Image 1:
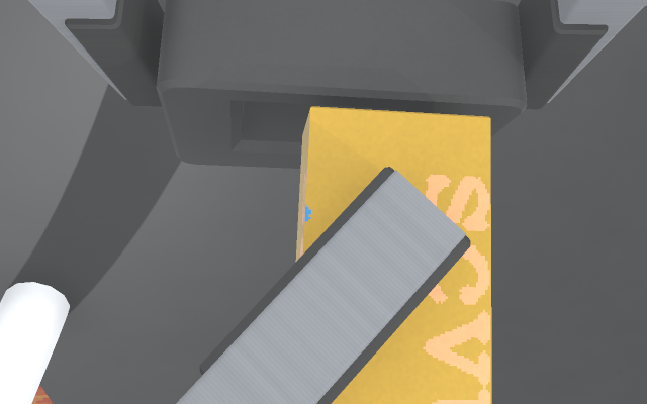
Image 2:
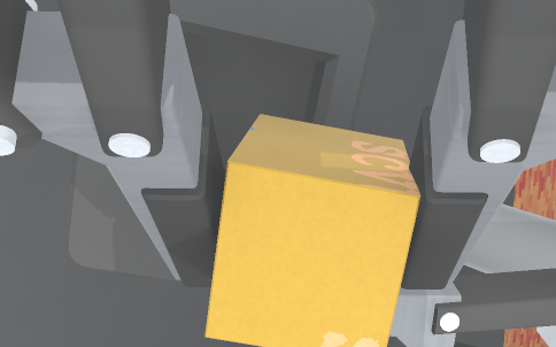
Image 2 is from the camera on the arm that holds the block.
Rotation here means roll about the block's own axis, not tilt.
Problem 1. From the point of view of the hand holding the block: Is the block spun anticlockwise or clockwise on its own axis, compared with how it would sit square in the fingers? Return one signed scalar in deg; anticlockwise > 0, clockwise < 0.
-9
